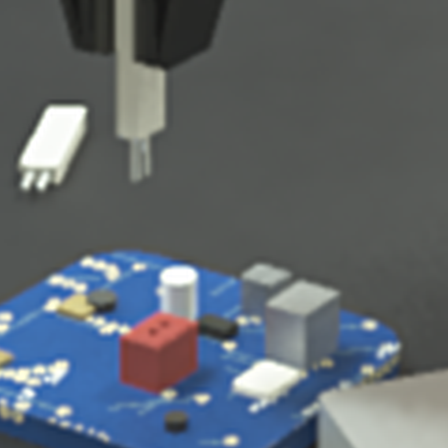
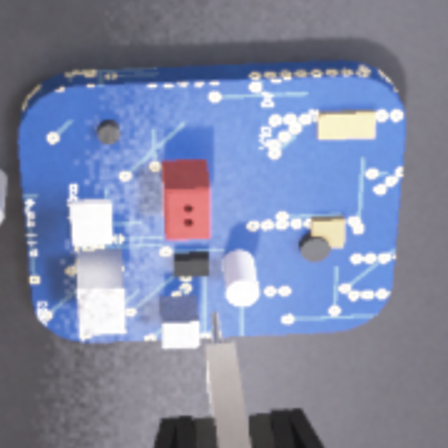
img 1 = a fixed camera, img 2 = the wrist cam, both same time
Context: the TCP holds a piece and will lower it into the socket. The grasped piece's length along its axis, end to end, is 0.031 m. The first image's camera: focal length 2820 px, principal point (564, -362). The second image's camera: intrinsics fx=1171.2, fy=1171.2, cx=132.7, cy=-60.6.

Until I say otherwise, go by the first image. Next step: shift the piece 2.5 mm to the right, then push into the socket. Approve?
No. Twist the piece 2 degrees clockwise, as seen from its back end. Then make that move, and guide it straight in.
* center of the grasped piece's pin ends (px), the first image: (141, 176)
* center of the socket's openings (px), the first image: (159, 327)
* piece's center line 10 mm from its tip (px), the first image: (140, 107)
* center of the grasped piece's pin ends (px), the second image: (215, 322)
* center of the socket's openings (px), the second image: (188, 216)
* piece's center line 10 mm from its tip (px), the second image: (223, 384)
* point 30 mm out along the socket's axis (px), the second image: (205, 377)
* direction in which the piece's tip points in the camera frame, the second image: [-0.04, -0.44, 0.90]
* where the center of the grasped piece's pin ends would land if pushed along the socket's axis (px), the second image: (200, 206)
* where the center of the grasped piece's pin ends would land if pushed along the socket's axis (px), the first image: (141, 329)
